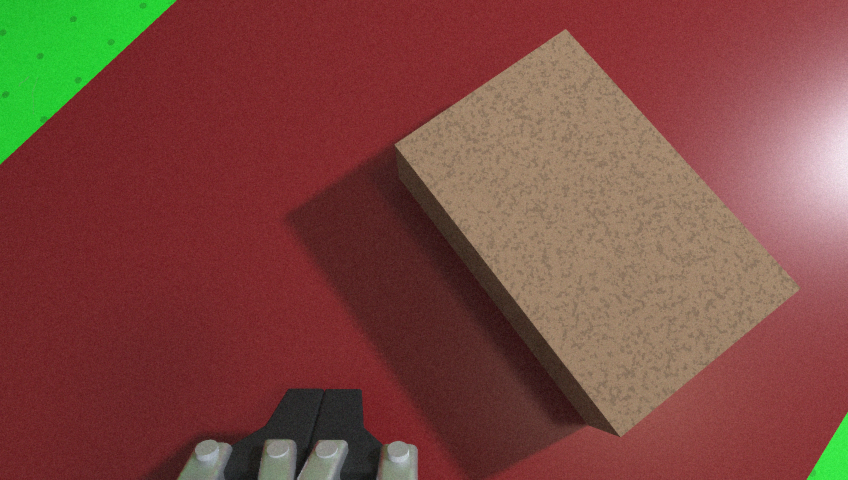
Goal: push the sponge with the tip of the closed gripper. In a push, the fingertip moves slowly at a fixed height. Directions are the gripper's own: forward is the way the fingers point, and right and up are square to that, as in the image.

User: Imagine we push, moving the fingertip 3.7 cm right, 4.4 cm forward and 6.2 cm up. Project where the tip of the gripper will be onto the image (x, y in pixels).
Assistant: (464, 141)

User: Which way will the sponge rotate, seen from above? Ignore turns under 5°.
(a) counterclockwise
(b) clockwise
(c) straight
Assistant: b

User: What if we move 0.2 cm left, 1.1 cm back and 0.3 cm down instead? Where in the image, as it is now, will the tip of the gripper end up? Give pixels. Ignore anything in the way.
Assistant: (310, 452)

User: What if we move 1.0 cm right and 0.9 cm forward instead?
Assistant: (368, 391)
